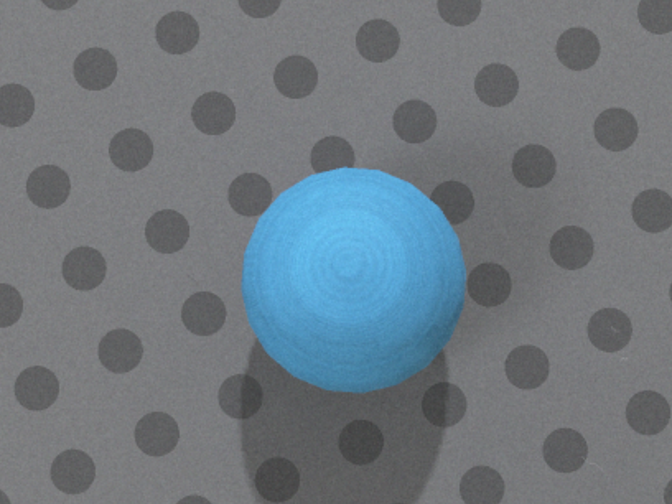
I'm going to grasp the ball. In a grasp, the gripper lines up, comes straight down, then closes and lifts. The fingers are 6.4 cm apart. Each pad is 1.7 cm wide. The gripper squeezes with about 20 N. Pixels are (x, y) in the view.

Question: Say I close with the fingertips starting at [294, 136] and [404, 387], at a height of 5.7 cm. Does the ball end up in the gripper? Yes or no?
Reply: No
